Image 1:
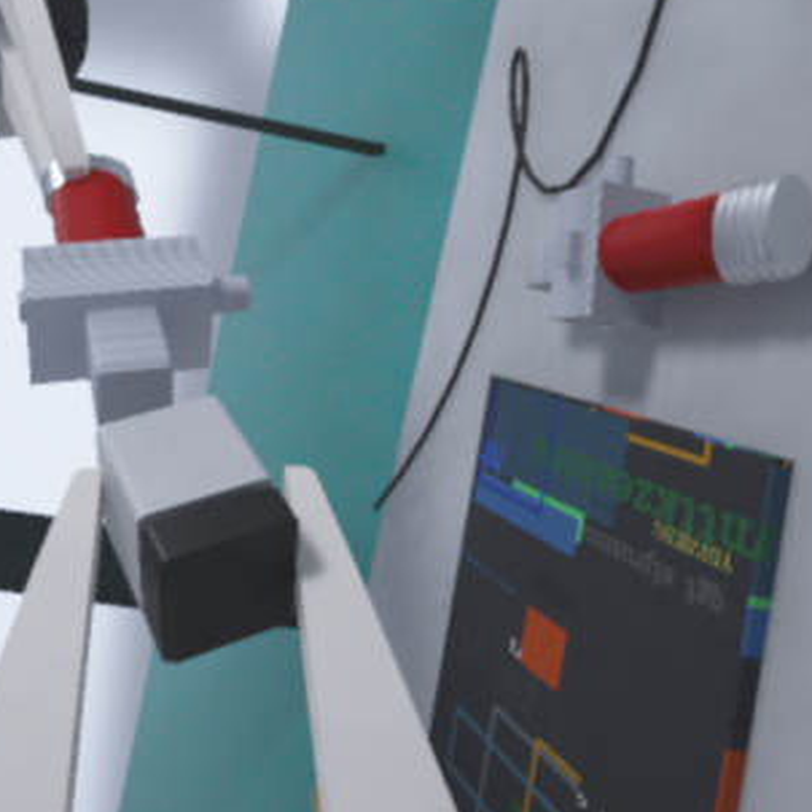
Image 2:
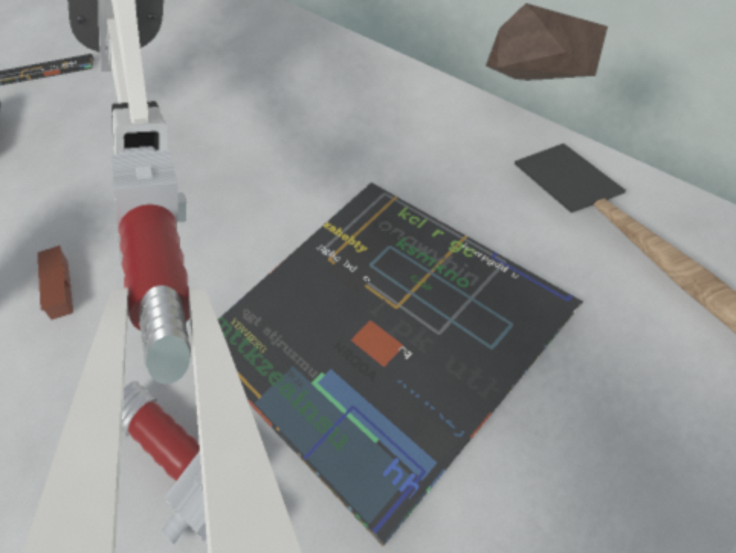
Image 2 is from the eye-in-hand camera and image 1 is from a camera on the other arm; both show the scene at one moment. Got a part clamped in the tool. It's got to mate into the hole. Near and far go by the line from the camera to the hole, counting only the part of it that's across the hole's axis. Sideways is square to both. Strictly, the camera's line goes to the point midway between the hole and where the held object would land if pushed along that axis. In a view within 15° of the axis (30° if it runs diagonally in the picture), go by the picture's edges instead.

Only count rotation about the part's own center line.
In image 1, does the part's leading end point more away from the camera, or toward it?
toward
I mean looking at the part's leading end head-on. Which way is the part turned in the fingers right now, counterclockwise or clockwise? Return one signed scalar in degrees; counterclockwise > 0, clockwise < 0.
-1
